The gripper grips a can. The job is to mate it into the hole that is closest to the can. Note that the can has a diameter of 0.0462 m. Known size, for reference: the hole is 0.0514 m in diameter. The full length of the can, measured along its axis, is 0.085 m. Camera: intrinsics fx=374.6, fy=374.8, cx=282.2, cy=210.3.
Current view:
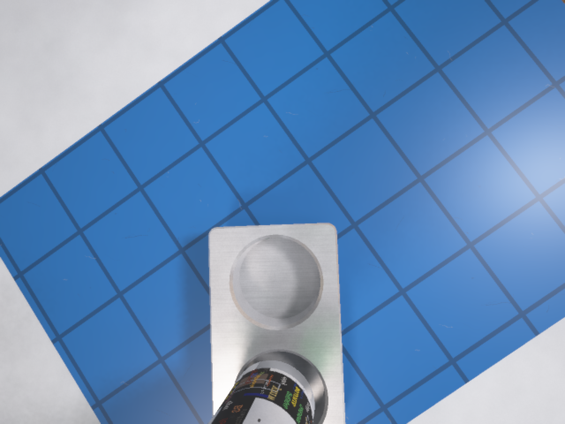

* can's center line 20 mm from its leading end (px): [266, 419]
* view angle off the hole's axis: 24°
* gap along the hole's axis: 2 mm
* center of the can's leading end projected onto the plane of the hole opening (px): [274, 398]
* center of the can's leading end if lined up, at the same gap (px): [279, 400]
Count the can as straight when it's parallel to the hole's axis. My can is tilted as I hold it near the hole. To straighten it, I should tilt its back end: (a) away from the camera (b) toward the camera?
b
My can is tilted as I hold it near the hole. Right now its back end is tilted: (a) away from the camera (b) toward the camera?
a
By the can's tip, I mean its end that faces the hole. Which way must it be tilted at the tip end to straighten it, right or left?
left
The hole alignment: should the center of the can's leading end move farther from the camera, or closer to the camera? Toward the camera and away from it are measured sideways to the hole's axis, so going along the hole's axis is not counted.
closer
